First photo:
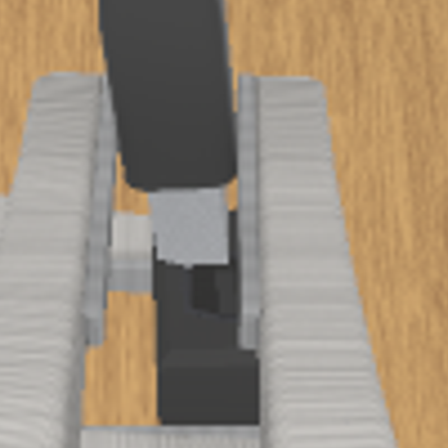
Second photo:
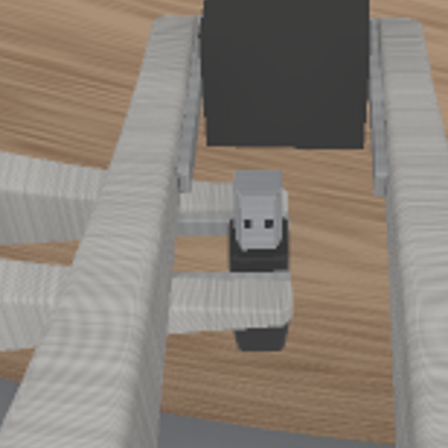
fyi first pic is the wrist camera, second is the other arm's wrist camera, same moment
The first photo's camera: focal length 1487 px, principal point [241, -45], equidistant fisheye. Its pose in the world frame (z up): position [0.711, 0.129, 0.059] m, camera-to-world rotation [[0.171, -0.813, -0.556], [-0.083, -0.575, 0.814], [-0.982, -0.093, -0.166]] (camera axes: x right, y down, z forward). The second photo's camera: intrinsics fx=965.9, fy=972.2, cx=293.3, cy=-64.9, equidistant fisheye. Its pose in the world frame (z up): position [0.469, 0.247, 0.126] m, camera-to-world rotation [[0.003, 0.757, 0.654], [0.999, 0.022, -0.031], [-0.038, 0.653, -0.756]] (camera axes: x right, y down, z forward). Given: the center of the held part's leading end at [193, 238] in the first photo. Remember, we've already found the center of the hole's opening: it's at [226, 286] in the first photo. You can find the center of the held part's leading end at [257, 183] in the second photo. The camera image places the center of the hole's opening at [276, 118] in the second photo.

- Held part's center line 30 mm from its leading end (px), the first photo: [163, 13]
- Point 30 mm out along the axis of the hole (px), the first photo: [231, 81]
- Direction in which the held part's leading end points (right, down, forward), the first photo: [0.07, 0.81, 0.58]
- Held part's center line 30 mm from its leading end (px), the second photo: [260, 304]
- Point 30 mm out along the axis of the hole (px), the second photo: [278, 239]
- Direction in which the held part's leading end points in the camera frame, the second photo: [0.01, -0.89, -0.45]
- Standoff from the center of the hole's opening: 11.0 mm
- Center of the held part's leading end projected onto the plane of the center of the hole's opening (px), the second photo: [256, 134]
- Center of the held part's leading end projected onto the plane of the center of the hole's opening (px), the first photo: [193, 308]

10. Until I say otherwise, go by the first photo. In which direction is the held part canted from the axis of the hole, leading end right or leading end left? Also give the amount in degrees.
Right, 5 degrees

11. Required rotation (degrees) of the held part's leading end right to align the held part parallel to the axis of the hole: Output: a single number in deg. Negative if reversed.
-5

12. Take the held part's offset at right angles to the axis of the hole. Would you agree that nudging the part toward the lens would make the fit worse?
Yes

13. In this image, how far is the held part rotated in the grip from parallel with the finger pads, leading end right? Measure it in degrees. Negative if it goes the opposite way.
+5

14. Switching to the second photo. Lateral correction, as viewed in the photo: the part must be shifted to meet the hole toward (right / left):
Right

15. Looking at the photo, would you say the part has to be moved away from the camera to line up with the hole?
Yes

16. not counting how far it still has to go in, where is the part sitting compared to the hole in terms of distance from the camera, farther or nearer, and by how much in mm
nearer, 3.6 mm
